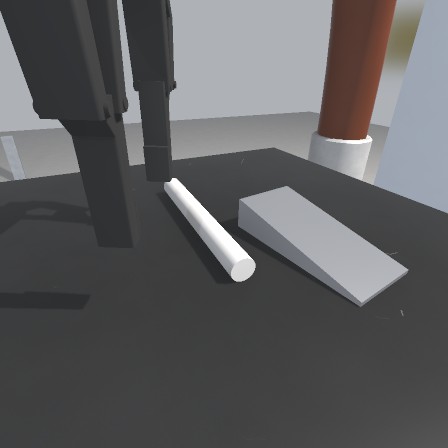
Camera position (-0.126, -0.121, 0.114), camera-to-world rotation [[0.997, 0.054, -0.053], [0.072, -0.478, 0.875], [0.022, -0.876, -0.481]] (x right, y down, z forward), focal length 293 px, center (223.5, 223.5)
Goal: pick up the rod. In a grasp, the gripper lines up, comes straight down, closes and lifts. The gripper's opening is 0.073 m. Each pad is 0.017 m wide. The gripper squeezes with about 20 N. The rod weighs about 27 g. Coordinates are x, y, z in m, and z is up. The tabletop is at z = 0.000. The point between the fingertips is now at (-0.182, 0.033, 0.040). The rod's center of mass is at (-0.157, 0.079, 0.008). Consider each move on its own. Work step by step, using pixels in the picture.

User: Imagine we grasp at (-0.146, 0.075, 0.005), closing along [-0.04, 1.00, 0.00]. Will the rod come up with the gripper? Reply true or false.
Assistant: Open fingertips: (209, 250) and (215, 204)
Their height above the table: 0.005 m
Way in: a finger hits the rod at (221, 237).
Answer: false

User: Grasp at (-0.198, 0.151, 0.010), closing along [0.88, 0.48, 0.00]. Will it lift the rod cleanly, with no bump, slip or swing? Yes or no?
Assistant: Open fingertips: (131, 185) and (203, 175)
Their height above the table: 0.010 m
Way in: clear.
Between the pads: nothing. They close 0.002 m to the side of it.
Answer: No
